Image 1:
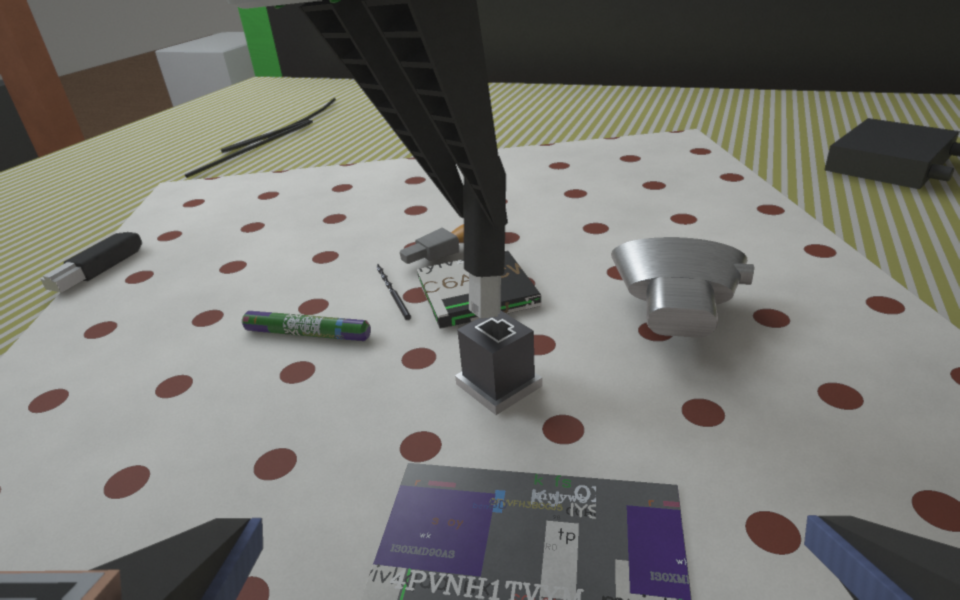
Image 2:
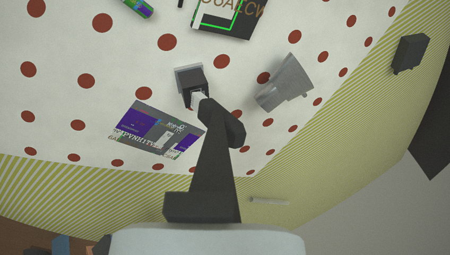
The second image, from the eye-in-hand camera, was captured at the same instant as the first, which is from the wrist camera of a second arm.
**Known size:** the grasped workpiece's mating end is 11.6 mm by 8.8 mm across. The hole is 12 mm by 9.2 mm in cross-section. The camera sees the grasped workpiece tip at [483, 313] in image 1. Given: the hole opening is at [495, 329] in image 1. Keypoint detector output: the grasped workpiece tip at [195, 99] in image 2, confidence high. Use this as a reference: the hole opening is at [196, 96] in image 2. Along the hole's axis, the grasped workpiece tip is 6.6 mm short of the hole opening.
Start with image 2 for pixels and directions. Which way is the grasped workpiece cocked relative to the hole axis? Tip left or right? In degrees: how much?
left, 16.0 degrees

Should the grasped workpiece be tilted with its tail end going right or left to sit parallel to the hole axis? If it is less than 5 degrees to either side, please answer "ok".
left

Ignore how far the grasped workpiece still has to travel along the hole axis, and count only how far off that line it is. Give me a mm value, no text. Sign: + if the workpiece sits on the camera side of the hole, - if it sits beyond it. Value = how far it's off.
4

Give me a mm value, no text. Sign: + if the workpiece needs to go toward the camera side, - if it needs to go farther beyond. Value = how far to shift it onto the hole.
-4

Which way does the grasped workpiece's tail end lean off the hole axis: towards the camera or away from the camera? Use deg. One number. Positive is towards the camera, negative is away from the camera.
8.5

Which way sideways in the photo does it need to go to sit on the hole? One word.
right

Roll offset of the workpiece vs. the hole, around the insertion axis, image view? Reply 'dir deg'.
cw 17.9

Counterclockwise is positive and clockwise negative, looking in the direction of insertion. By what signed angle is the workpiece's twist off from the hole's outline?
-17.9°
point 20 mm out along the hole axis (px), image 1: [491, 282]
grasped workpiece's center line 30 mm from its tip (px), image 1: [484, 229]
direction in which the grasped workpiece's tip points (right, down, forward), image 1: [-0.01, 0.97, 0.26]
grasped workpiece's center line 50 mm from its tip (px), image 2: [234, 135]
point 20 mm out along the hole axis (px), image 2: [203, 114]
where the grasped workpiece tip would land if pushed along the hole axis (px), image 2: [193, 93]
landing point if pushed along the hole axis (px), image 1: [484, 328]

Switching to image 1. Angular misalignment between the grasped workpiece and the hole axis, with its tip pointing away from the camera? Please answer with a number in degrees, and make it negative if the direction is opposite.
-17.4

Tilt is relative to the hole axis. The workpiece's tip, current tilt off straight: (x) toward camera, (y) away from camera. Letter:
x
